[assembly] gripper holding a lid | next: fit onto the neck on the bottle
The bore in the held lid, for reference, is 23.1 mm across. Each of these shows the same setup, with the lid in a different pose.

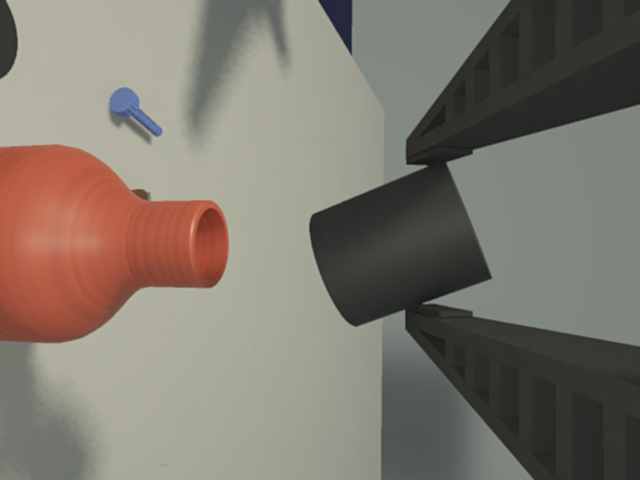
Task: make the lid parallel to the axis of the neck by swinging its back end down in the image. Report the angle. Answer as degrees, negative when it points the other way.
21

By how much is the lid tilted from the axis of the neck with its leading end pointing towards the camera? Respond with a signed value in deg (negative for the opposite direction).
-1

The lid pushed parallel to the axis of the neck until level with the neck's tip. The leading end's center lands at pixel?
[209, 267]

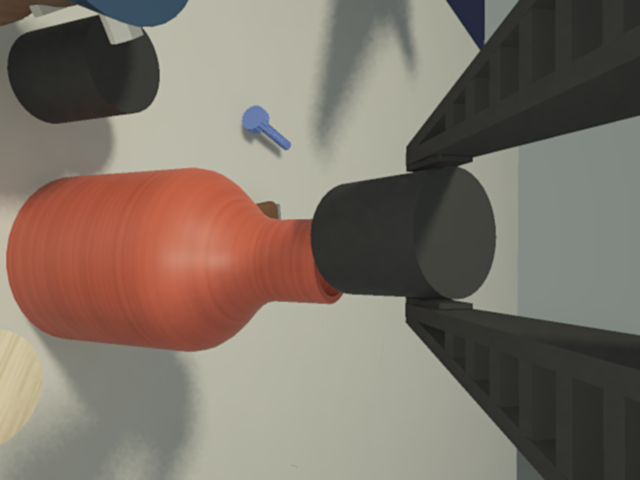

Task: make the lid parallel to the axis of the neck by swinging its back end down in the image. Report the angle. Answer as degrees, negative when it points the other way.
2

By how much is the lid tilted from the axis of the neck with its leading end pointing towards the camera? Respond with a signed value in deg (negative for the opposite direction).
-23

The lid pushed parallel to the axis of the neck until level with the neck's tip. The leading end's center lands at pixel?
[333, 238]

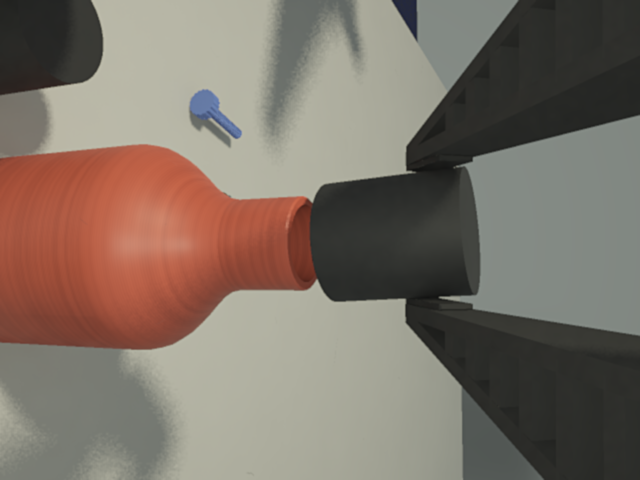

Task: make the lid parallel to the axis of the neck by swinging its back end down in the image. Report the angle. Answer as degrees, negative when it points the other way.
3

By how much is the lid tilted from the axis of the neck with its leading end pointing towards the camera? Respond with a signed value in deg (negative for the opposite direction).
0

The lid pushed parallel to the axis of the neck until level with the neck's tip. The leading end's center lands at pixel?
[314, 243]

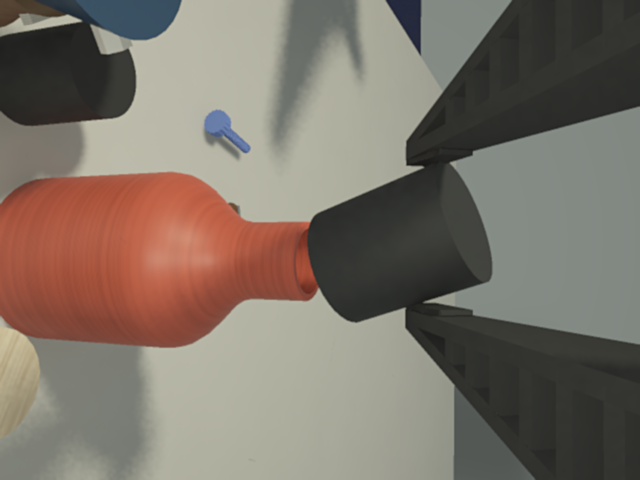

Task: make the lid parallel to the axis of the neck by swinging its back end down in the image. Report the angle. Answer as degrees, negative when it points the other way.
19

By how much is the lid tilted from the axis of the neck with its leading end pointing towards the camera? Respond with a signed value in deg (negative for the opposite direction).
-9

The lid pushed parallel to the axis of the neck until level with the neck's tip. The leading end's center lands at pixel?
[284, 265]

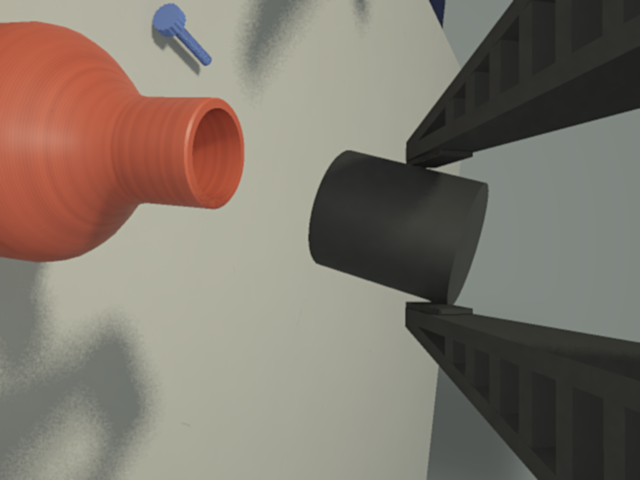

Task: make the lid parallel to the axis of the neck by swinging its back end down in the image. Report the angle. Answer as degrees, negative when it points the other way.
-10

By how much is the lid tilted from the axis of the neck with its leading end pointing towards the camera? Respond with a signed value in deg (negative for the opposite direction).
-1

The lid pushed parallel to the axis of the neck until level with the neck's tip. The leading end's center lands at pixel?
[281, 203]

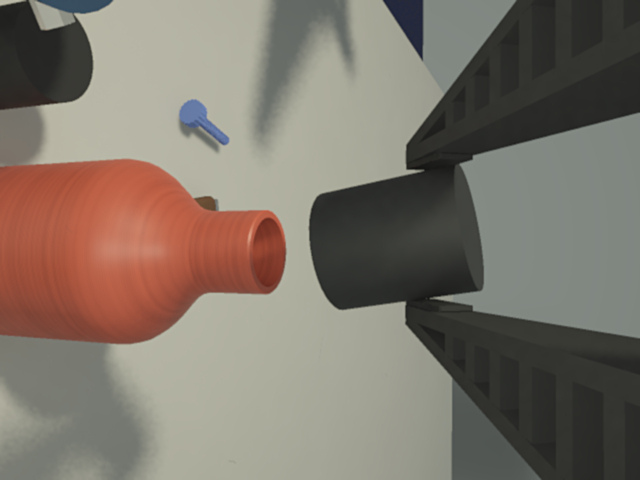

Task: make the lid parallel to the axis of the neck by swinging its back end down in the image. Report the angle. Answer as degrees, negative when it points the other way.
10

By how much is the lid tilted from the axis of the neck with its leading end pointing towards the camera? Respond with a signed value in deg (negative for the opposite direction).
-1

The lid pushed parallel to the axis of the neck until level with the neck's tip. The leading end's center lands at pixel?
[257, 250]

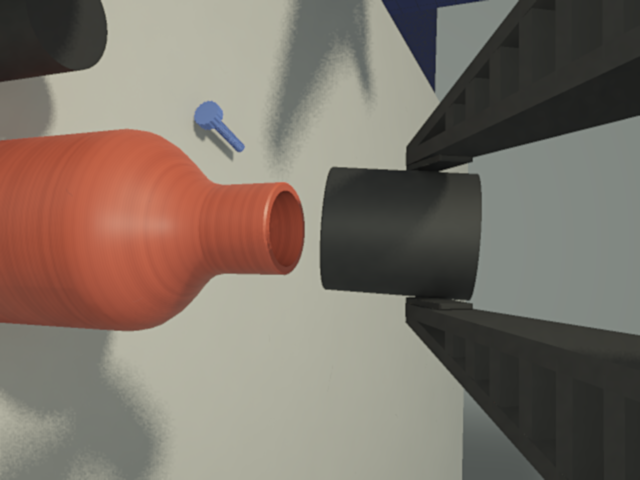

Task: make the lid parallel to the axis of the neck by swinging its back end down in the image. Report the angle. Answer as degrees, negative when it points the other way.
-4

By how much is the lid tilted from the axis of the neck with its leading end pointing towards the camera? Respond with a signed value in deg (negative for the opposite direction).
15

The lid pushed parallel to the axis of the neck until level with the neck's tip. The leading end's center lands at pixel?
[286, 228]

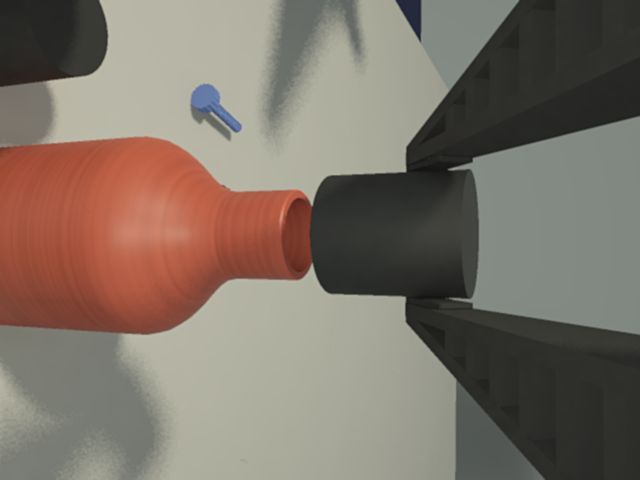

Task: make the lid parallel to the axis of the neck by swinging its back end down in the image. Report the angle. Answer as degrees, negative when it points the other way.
0

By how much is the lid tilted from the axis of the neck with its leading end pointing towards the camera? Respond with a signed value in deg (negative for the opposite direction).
0

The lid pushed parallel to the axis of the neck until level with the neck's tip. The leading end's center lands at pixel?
[299, 234]
